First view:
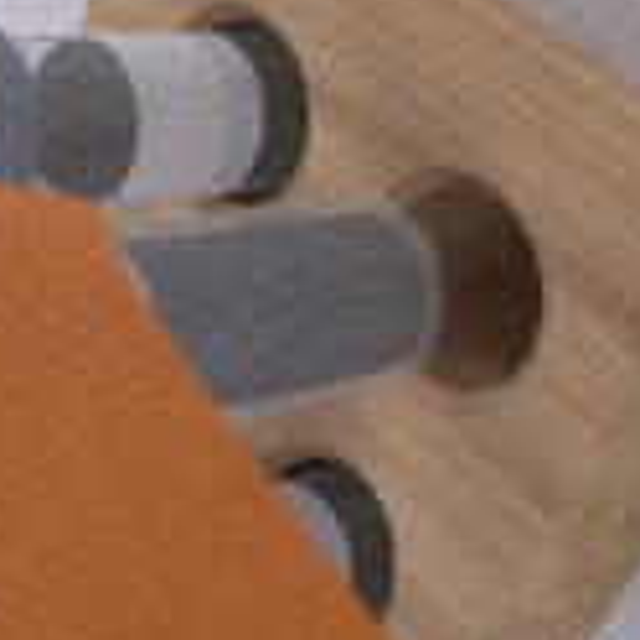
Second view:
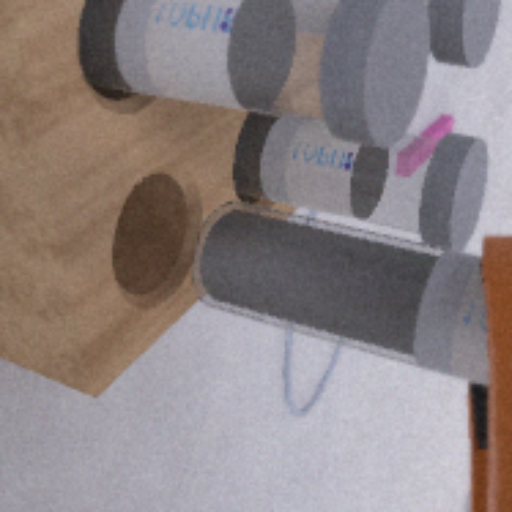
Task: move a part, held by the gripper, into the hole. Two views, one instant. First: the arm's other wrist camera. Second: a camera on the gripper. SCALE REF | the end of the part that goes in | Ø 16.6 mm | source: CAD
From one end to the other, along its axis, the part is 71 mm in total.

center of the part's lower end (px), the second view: (219,253)
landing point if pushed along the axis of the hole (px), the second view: (164,238)
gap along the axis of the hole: 10.4 mm
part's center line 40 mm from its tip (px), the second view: (472,317)
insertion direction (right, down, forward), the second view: [-0.92, -0.23, 0.31]
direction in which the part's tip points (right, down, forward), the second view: [-0.92, -0.23, 0.31]
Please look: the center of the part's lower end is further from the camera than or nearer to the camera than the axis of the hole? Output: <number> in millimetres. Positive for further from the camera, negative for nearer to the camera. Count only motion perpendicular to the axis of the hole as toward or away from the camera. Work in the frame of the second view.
1.4
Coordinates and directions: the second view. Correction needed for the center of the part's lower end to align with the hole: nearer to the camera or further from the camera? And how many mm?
nearer, 1.4 mm
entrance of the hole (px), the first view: (447,292)
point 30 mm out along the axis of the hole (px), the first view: (231,334)
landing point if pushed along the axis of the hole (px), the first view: (443,278)
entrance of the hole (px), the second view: (160,237)
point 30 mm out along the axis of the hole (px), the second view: (331,282)
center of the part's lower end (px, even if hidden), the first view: (376,290)
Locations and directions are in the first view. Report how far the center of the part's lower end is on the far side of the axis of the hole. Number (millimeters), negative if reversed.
0.2
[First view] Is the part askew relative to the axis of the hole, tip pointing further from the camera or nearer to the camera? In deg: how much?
0°
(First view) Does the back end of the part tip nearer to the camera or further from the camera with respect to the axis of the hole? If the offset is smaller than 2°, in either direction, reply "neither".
neither
